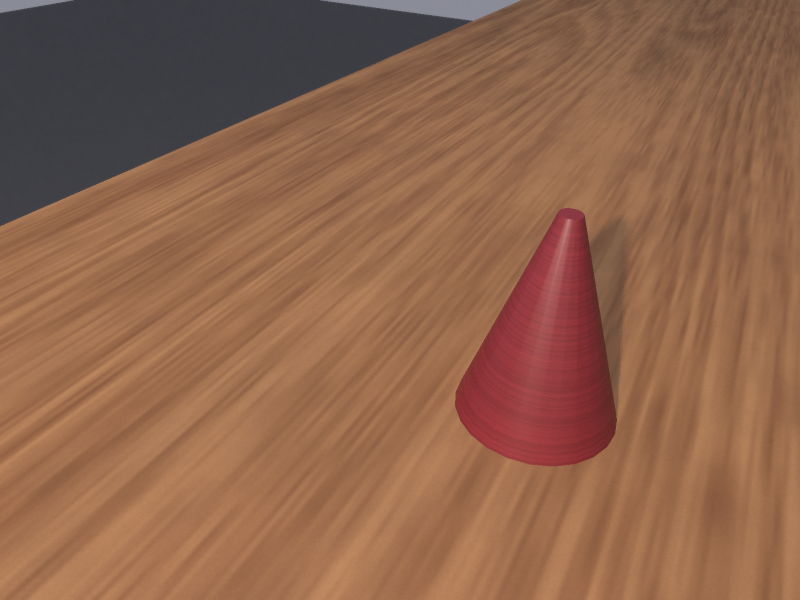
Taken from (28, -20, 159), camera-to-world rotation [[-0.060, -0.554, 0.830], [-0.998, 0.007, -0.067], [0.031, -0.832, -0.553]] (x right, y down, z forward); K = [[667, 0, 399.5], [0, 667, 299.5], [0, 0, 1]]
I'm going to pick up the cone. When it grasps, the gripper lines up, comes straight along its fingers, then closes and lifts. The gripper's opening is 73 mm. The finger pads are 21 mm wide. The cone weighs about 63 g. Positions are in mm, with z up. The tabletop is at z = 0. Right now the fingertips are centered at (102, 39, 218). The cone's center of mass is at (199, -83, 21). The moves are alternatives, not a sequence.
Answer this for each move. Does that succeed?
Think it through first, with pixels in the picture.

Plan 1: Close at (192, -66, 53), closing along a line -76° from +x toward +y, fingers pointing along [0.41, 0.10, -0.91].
Open fingertips: (391, 308) and (616, 275)
Their height above the table: 53 mm
Way in: clear.
The fingers overlap it by 20 mm from their tips.
Width at the pads: 19 mm
Once gripped, the pads press on it about 20° from head-on.
Weight: about 63 g
Center of mass: (543, 357)
The pads can hold that.
Answer: Yes

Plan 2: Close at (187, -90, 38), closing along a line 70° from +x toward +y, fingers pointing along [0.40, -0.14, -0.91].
Open fingertips: (468, 316) and (712, 362)
Their height above the table: 38 mm
Way in: clear.
The fingers overlap it by 21 mm from their tips.
Width at the pads: 27 mm
Once gripped, the pads press on it about 20° from head-on.
Weight: about 63 g
Center of mass: (543, 357)
The pads can hold that.
Answer: Yes

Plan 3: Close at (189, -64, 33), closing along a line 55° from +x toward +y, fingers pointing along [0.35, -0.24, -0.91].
Open fingertips: (396, 311) and (612, 393)
Their height above the table: 33 mm
Way in: clear.
The fingers overlap it by 9 mm from their tips.
They meet a corner or a slope.
That's too steep for friction to hold.
Answer: No

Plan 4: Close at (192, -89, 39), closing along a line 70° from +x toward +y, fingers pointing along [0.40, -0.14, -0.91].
Open fingertips: (460, 306) and (700, 351)
Their height above the table: 39 mm
Way in: clear.
The fingers overlap it by 25 mm from their tips.
Width at the pads: 29 mm
Once gripped, the pads press on it about 20° from head-on.
Weight: about 63 g
Center of mass: (543, 357)
The pads can hold that.
Answer: Yes

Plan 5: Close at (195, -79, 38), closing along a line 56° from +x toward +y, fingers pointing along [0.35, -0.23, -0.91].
Open fingertips: (440, 291) and (663, 365)
Their height above the table: 38 mm
Way in: clear.
The fingers overlap it by 24 mm from their tips.
Width at the pads: 29 mm
Once gripped, the pads press on it about 20° from head-on.
Weight: about 63 g
Center of mass: (543, 357)
The pads can hold that.
Answer: Yes

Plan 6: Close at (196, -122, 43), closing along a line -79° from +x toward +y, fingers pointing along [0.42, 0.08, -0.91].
Open fingertips: (572, 323) and (775, 297)
Their height above the table: 43 mm
Way in: a finger hits the cone at (577, 265).
Answer: No
